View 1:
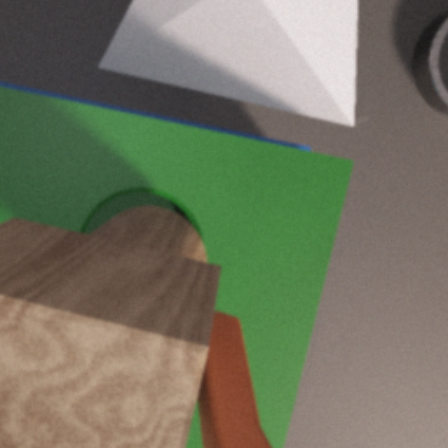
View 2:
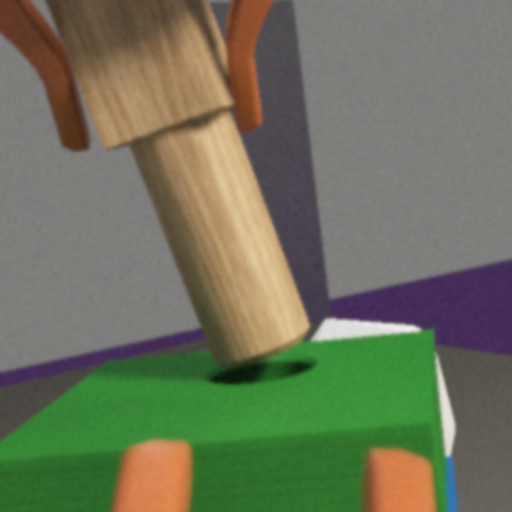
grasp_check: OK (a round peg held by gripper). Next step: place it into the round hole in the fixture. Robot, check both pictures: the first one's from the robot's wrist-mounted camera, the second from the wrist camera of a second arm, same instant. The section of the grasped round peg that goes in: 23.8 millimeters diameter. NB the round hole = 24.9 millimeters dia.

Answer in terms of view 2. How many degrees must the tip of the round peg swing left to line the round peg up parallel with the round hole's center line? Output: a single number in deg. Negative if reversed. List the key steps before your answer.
Tip at [264, 350]
50 mm back along its center line: [186, 146]
If it were straight, that would be at [235, 134]
The difference has a component of 50.3 px left
At about 4.46 px/mm, that's 50.3 / 4.46 = 11.3 mm
Its tail end leans asin(11.3 / 50) = 13° that way, so its tip points right
=> 13
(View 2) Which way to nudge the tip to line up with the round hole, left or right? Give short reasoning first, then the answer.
Tip at [264, 350], round hole at [261, 369]
Gap along the axis ≈ 4.6 mm
Pushed straight in, it lands at [267, 369]
Its miss has a component of 6.3 px right
Scale that way ≈ 4.25 px/mm
Offset = 6.3 / 4.25 = 1.5 mm
=> Left
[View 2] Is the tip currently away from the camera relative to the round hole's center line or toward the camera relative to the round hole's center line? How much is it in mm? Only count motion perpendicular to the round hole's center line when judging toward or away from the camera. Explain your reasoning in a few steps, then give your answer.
Tip at [264, 350], round hole at [261, 369]
Gap along the axis ≈ 4.6 mm
Pushed straight in, it lands at [267, 369]
Its miss has a component of 1.3 px toward the camera
Scale that way ≈ 0.92 px/mm
Offset = 1.3 / 0.92 = 1.4 mm
=> Toward, 1.4 mm
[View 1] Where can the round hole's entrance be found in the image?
[140, 251]
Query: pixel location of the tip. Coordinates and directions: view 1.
[149, 262]
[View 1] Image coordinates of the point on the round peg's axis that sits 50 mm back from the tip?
[103, 331]
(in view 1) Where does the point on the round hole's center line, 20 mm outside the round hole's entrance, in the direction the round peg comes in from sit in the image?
[149, 271]
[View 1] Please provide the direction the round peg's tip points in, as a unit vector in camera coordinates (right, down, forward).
[0.16, -0.14, 0.98]
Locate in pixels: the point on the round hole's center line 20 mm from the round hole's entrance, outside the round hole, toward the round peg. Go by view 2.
[249, 286]
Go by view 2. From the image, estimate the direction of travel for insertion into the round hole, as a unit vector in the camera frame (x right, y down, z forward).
[0.11, 0.98, 0.19]
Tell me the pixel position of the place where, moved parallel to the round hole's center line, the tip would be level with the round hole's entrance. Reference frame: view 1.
[147, 257]
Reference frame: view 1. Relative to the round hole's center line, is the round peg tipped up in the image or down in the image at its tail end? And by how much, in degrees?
Up, 1 degree
